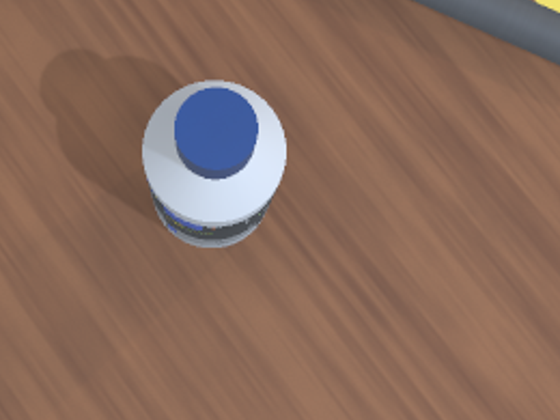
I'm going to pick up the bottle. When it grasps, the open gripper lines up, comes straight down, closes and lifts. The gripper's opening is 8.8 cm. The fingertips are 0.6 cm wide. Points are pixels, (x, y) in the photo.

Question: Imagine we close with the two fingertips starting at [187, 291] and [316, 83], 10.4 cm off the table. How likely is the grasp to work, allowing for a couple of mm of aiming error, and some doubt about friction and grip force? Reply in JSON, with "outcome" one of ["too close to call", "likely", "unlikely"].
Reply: {"outcome": "unlikely"}
